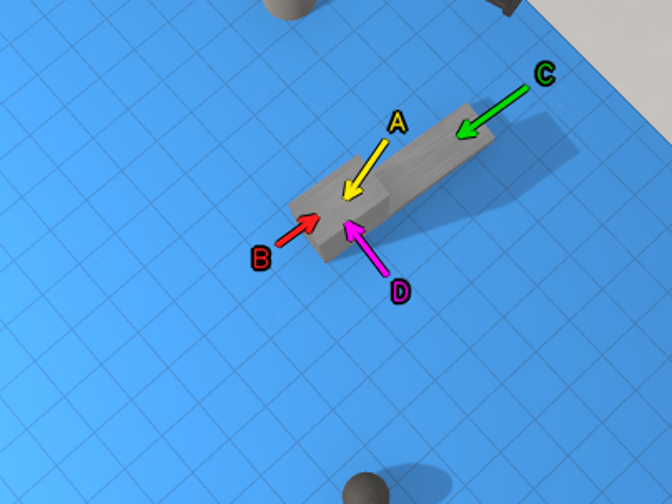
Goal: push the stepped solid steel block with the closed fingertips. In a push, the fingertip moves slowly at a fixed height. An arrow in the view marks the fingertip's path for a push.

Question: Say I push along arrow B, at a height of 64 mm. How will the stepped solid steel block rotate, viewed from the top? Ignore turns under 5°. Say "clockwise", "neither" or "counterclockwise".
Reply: neither
